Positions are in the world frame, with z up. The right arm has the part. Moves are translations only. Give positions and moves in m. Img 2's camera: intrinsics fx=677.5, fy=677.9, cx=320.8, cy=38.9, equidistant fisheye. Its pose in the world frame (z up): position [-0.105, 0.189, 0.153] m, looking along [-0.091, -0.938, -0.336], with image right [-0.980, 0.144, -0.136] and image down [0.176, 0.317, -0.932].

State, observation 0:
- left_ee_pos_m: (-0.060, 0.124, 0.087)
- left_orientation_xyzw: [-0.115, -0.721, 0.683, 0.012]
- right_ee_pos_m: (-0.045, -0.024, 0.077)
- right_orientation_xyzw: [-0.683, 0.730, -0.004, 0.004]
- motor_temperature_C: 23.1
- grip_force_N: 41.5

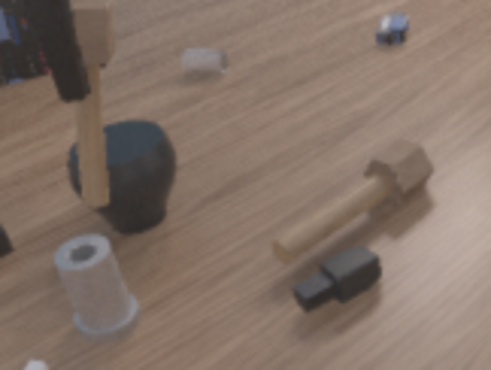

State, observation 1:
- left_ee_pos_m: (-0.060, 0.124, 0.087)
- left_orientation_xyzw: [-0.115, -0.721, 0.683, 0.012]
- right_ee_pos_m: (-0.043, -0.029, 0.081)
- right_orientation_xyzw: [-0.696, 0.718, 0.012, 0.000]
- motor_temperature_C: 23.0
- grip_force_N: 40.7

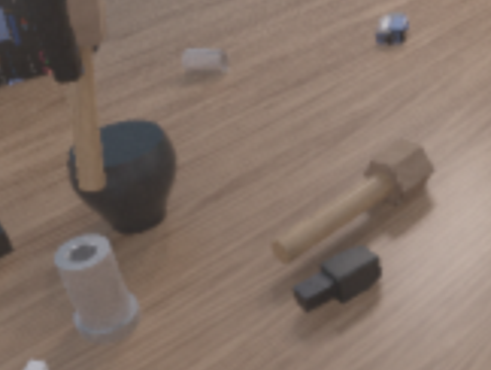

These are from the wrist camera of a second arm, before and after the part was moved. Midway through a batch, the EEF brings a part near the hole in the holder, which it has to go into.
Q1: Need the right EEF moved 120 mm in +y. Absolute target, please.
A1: (-0.043, 0.091, 0.081)
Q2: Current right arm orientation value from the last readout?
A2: [-0.696, 0.718, 0.012, 0.000]
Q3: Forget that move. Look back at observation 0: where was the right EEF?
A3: (-0.045, -0.024, 0.077)
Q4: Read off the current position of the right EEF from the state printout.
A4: (-0.043, -0.029, 0.081)
